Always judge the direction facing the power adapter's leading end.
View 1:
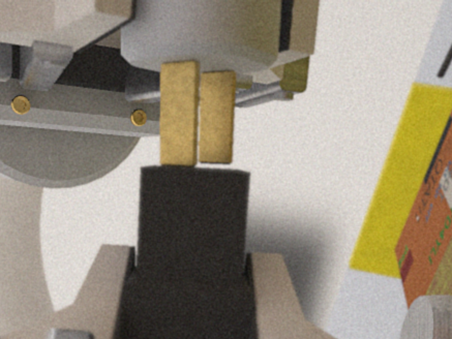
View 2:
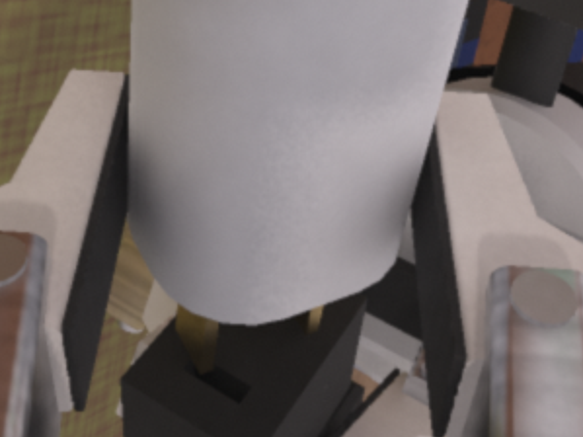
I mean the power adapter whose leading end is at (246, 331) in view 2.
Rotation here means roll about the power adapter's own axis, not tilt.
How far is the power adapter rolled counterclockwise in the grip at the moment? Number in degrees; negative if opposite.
-31
